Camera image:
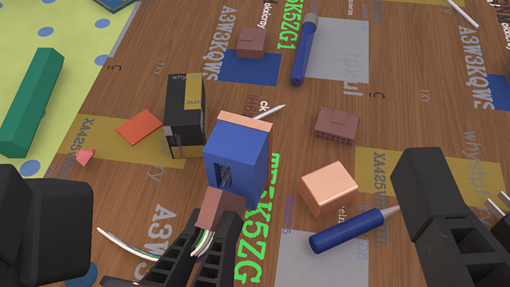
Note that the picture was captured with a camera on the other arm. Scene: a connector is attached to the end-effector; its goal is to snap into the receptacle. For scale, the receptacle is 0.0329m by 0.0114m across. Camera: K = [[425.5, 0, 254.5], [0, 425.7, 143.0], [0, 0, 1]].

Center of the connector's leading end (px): [228, 192]
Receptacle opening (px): [223, 179]
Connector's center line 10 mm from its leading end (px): [223, 207]
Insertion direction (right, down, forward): [0.33, -0.76, 0.56]
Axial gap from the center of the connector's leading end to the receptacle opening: 8 mm
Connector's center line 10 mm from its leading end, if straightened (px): [222, 205]
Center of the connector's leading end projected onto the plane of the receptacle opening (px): [232, 182]

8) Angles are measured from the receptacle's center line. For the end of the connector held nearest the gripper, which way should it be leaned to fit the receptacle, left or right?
left

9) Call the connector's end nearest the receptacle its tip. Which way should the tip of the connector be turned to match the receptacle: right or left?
Right

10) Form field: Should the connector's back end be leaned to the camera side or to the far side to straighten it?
The back end should be leaned 26° to the camera side.

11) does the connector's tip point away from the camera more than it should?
no

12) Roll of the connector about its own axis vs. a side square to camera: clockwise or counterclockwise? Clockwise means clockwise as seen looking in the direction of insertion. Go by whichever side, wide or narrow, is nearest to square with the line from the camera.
Counterclockwise

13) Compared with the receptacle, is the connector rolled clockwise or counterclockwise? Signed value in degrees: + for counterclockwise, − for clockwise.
18
